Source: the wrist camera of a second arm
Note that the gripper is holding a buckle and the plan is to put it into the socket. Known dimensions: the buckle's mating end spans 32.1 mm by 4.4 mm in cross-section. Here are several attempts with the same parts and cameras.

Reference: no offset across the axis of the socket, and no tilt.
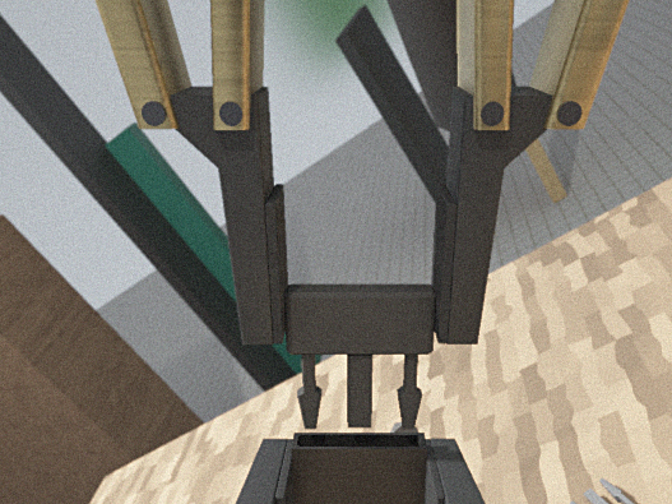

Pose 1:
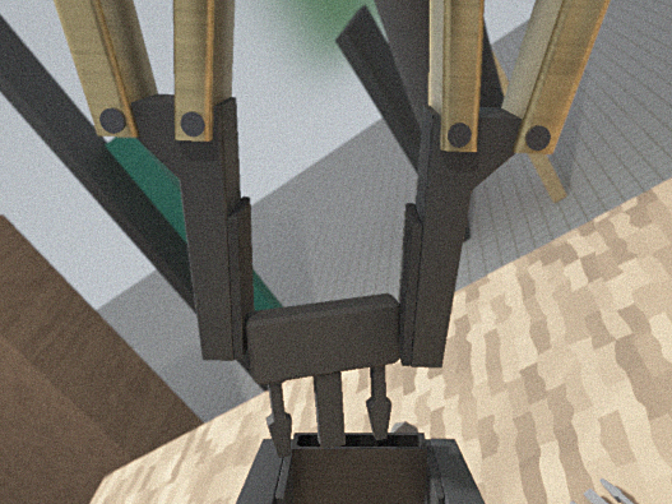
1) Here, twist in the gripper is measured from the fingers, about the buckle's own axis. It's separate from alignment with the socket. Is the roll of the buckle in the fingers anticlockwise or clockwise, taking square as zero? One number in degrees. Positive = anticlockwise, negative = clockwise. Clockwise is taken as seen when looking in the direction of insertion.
14

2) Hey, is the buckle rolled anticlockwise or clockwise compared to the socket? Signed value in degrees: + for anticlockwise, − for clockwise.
14

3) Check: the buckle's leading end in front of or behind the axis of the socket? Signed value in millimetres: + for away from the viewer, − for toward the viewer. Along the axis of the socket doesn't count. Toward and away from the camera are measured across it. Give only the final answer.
-5

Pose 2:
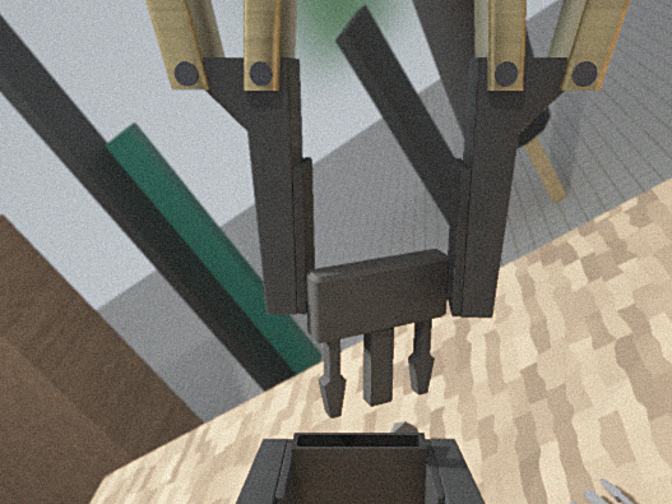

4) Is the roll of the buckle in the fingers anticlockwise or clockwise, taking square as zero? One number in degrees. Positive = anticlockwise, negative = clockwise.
29

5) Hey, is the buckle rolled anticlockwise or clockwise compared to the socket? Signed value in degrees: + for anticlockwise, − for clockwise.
26

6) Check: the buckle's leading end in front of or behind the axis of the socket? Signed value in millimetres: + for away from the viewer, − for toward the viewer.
2

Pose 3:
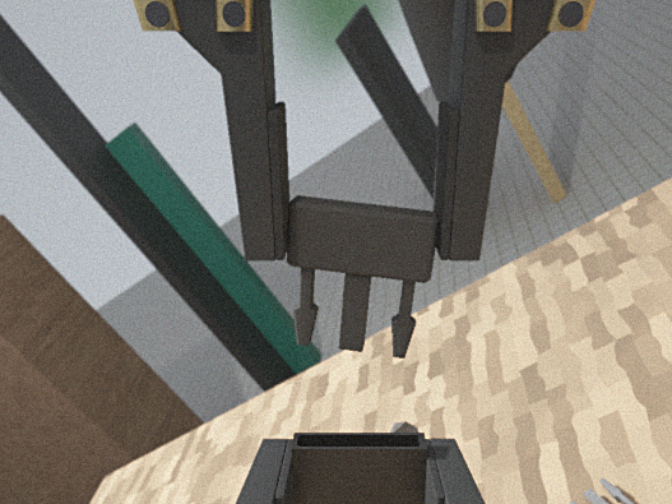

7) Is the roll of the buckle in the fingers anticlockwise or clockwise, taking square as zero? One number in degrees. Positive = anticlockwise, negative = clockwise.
-7

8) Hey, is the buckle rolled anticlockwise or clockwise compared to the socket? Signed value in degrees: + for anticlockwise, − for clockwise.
-7

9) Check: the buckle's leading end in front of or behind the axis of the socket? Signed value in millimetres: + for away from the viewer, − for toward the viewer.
11

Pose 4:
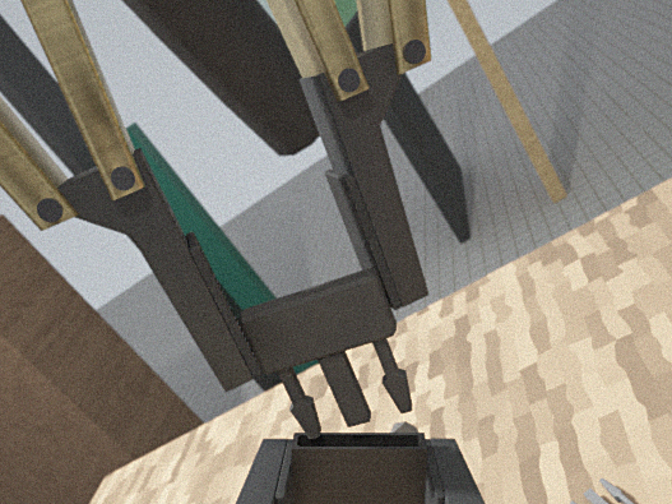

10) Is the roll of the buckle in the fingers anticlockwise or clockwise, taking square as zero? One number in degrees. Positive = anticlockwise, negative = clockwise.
-22

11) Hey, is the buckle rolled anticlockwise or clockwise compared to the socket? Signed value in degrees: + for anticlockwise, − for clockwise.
-4

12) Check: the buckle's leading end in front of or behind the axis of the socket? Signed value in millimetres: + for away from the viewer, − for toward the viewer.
0

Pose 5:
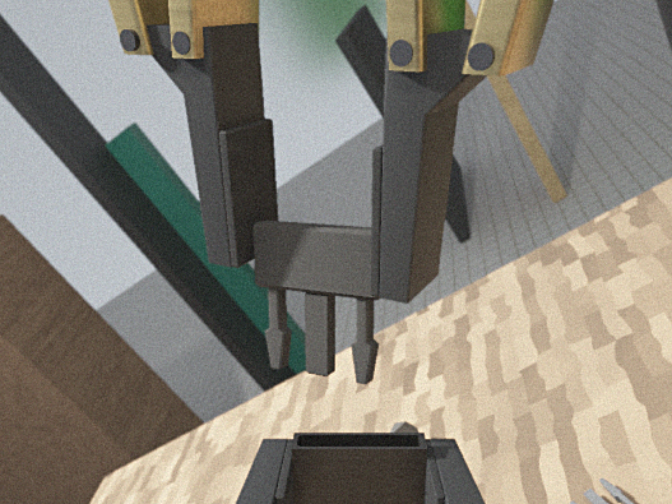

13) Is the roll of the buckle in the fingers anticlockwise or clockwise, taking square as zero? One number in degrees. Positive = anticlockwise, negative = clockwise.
0

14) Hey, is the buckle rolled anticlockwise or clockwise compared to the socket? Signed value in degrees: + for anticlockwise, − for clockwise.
-27

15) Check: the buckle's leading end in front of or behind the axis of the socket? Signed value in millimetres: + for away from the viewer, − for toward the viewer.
6

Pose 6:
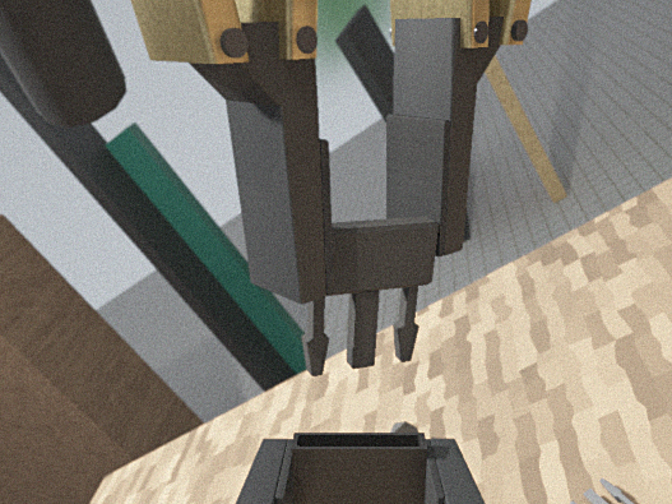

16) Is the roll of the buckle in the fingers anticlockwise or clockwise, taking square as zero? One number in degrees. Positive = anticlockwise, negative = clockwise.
-19

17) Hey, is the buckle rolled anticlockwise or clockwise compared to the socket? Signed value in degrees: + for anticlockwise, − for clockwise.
23

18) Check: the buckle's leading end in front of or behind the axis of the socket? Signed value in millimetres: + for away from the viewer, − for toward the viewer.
9
